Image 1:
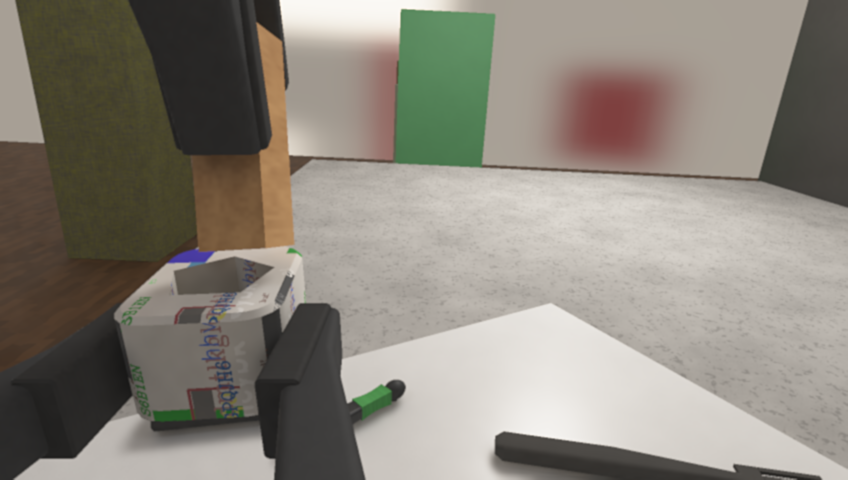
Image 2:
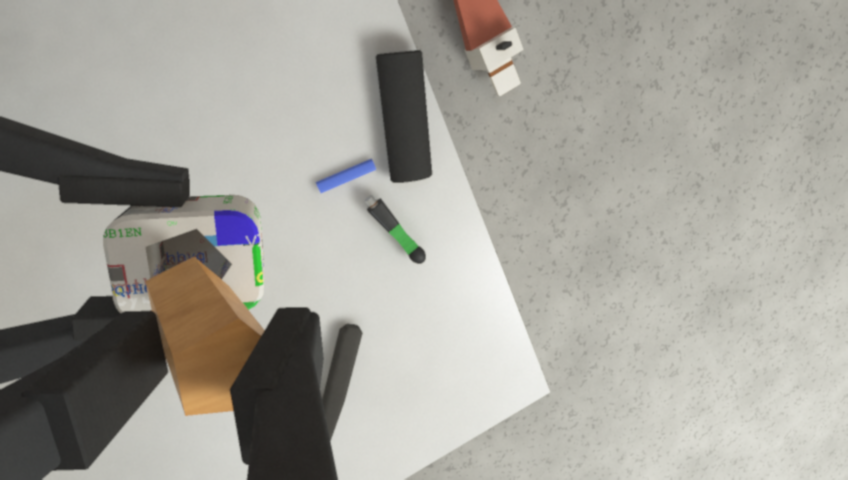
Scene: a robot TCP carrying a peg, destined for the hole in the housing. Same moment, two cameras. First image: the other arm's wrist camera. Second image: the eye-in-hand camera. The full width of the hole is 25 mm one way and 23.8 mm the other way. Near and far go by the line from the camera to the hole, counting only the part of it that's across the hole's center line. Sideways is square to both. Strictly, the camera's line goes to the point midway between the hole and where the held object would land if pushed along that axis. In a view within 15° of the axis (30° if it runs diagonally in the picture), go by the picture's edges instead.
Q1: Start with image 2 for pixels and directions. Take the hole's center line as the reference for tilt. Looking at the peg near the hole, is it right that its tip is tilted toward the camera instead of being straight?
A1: No
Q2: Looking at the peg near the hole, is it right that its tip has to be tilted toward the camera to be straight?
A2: Yes
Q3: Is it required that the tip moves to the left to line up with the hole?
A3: yes
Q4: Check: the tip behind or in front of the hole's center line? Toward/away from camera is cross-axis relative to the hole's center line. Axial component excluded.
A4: behind
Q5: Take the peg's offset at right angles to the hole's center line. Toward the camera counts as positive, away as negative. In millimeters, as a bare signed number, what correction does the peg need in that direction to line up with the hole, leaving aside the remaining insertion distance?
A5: 6
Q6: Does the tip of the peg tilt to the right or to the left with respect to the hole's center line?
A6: left
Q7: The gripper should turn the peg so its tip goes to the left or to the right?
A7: So the tip goes to the right.
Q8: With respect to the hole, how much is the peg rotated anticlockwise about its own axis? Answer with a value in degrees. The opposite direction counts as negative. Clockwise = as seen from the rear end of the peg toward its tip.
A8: +2
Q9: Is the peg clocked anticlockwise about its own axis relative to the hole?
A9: yes
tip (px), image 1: (243, 248)
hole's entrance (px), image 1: (219, 275)
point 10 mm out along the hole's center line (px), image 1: (213, 236)
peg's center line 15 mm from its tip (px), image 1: (239, 186)
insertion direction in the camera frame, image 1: [0.00, 0.95, 0.33]
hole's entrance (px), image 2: (187, 267)
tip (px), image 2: (187, 295)
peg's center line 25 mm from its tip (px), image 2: (204, 326)
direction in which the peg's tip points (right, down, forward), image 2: [-0.57, -0.23, 0.79]
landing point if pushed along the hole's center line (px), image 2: (190, 286)
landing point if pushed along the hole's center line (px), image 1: (246, 274)
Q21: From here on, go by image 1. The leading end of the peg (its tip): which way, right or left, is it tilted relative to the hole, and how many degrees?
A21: Left, 4°
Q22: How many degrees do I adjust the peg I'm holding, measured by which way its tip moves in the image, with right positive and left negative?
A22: 4°
